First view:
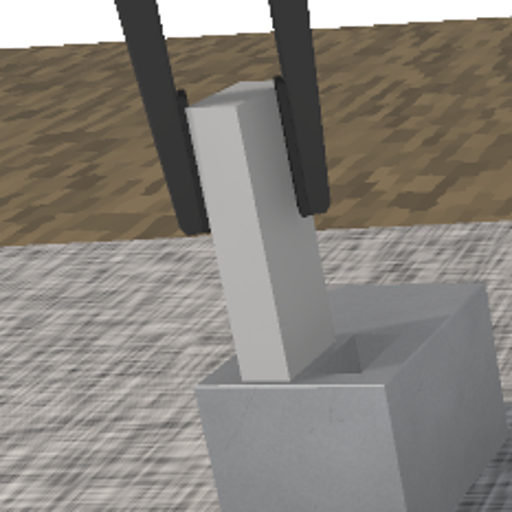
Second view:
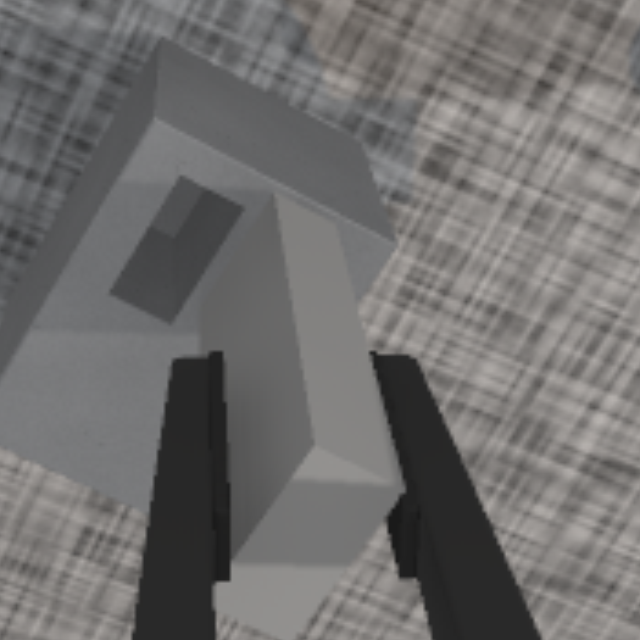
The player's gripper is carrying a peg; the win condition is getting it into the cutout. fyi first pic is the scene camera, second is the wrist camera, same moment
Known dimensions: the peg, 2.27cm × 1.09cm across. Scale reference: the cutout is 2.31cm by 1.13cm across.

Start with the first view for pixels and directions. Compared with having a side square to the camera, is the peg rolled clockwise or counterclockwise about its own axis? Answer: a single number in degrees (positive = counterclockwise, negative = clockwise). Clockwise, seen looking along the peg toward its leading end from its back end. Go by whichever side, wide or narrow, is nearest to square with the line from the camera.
-30

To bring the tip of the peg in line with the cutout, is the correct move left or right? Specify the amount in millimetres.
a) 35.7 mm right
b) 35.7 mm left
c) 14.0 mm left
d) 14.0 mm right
d

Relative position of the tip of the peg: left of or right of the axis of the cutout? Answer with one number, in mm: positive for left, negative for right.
14.0

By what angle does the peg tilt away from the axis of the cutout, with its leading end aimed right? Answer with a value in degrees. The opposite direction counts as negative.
0

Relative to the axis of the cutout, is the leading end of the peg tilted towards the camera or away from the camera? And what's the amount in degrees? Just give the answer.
0 degrees

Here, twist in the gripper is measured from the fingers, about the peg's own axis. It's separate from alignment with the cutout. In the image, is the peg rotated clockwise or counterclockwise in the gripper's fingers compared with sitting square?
clockwise

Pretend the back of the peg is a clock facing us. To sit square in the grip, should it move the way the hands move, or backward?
It should move backward, 31°.
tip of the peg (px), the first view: [290, 360]
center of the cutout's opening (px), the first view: [357, 353]
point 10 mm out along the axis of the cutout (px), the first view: [349, 310]
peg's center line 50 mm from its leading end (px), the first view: [246, 136]
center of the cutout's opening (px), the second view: [175, 251]
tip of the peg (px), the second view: [266, 266]
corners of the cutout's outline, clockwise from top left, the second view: [180, 174], [245, 208], [171, 324], [108, 293]
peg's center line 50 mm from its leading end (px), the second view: [294, 488]
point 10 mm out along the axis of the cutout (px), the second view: [174, 284]
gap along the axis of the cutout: 0.4 mm
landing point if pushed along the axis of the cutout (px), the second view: [266, 265]
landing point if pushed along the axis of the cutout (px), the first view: [290, 362]

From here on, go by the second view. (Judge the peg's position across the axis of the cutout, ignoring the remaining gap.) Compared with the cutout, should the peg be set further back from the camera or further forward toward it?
Further forward

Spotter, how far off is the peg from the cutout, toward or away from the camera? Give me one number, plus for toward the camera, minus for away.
-3.1 mm
